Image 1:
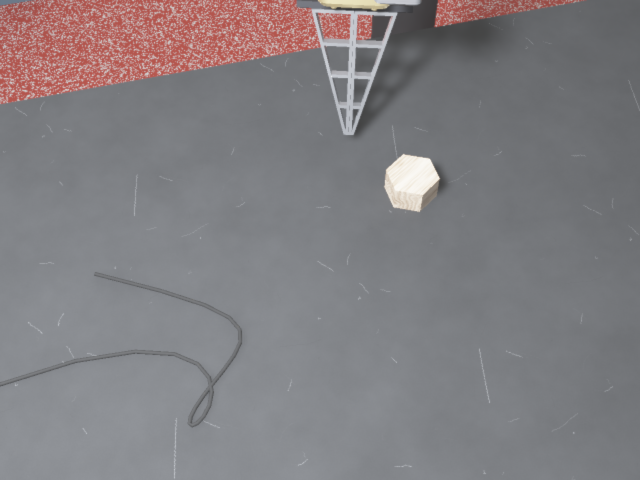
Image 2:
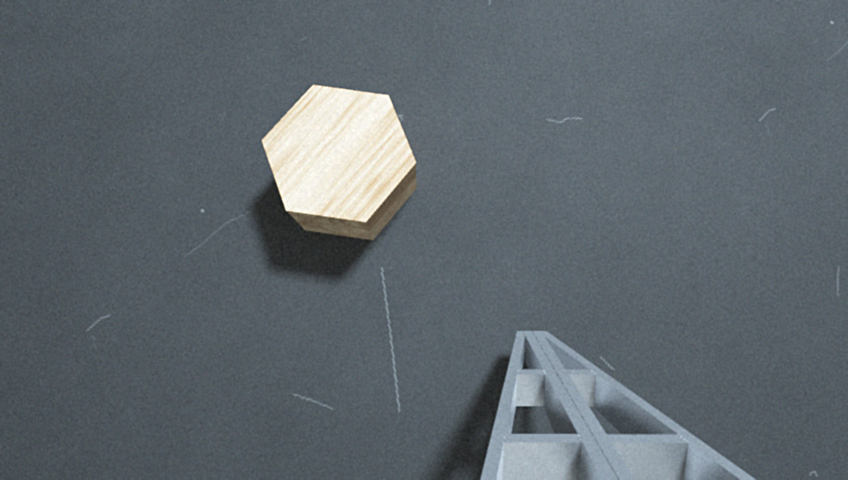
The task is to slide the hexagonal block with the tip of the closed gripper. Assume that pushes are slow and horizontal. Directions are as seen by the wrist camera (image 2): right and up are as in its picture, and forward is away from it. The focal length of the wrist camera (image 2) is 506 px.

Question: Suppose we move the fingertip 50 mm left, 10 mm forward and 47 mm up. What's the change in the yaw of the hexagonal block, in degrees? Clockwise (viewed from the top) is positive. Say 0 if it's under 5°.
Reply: 0
